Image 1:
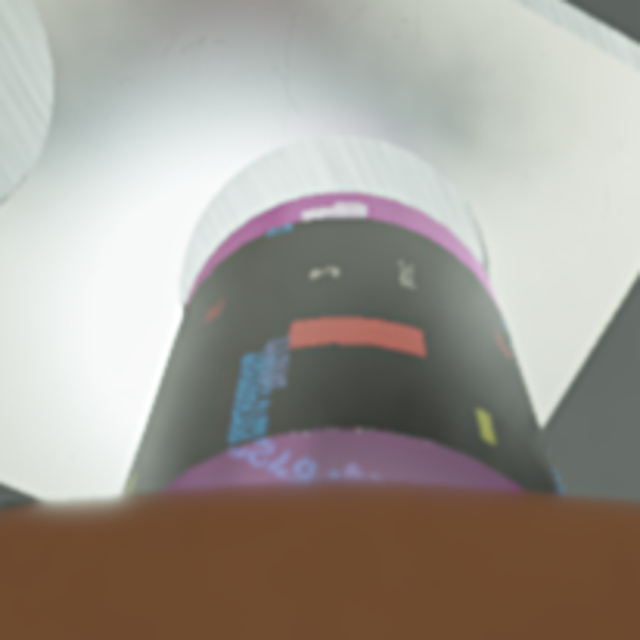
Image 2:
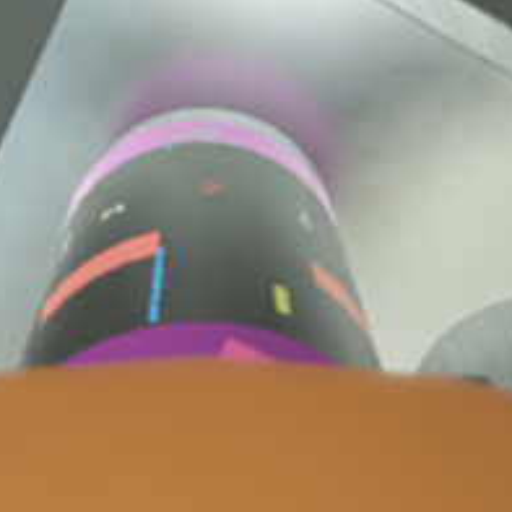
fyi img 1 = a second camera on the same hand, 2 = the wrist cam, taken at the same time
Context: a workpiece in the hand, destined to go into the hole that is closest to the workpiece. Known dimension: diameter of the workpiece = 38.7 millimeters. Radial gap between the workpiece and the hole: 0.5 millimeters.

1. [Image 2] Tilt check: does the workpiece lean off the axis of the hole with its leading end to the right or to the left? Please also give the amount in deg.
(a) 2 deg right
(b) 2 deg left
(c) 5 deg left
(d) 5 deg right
c
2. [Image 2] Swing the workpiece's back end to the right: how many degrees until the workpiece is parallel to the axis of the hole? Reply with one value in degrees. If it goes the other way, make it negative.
-5
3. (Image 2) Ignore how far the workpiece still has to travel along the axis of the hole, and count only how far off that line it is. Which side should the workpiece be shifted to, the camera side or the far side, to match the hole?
The far side, 2.5 mm.
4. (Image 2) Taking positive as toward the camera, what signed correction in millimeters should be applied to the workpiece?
-2.5 mm
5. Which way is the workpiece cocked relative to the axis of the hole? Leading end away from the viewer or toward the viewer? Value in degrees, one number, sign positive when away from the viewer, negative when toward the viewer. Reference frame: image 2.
1
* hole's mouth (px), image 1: (336, 293)
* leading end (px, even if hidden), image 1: (342, 346)
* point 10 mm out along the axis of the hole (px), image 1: (342, 319)
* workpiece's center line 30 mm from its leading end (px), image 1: (342, 453)
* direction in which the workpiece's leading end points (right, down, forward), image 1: [-0.01, -0.44, 0.90]
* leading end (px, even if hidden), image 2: (200, 250)
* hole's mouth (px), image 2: (205, 236)
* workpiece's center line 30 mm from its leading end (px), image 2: (200, 339)
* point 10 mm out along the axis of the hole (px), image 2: (200, 260)
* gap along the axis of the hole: 12.5 mm
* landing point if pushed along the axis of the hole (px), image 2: (207, 221)
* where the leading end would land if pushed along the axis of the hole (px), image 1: (334, 312)
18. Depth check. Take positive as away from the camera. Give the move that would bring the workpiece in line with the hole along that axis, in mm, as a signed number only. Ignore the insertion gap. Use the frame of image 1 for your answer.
-2.4
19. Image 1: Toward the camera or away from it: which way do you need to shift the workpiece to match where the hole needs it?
Toward
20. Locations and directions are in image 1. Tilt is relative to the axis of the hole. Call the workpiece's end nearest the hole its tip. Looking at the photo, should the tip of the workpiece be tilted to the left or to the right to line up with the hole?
To the left.
